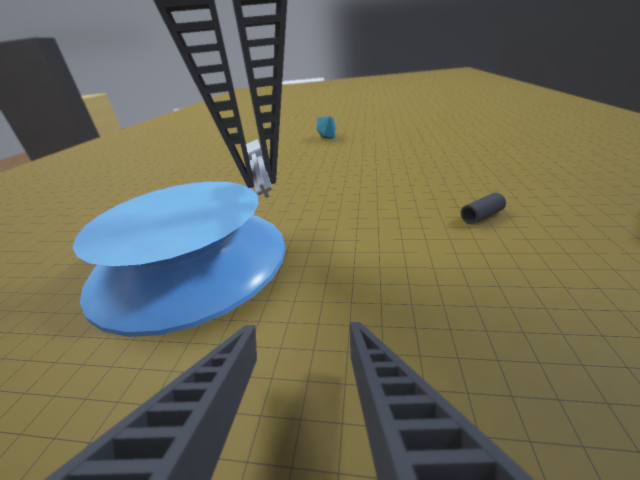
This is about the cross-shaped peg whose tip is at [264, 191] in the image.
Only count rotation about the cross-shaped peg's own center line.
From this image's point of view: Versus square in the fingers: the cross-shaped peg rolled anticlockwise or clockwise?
Anticlockwise
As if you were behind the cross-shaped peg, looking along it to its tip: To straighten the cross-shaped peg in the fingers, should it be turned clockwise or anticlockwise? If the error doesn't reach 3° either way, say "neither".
Anticlockwise
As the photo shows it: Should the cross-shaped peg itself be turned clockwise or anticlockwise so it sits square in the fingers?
Clockwise
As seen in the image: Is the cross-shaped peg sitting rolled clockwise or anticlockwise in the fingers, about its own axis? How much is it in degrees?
Anticlockwise, 15°
